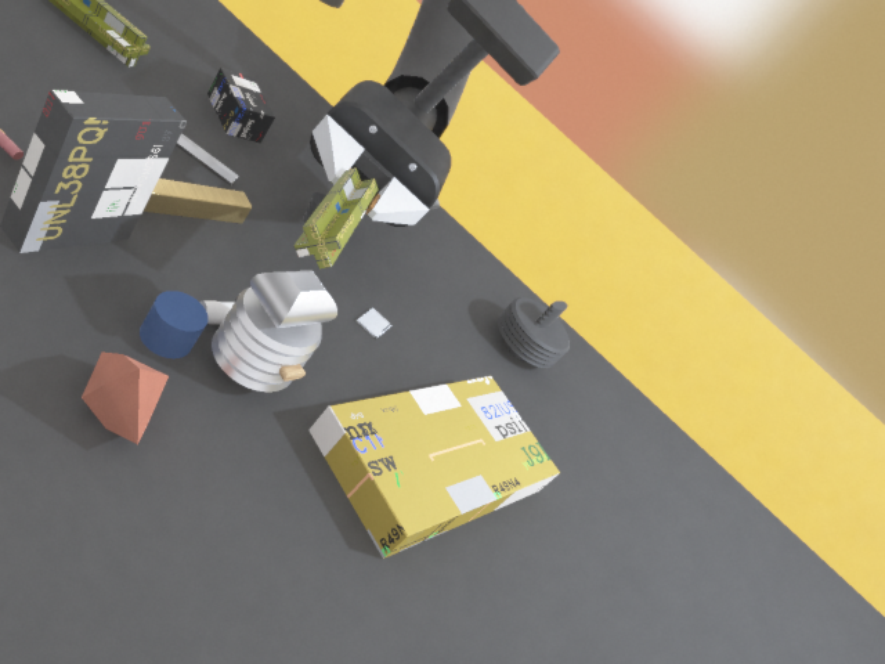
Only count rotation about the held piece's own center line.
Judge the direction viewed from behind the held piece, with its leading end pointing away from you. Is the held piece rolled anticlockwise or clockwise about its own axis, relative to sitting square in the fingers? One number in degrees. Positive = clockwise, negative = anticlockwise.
-31.1
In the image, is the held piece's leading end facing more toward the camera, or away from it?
toward
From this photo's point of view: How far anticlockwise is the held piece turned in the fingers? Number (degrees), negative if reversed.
-31.1
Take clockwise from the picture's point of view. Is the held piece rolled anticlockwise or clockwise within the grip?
clockwise
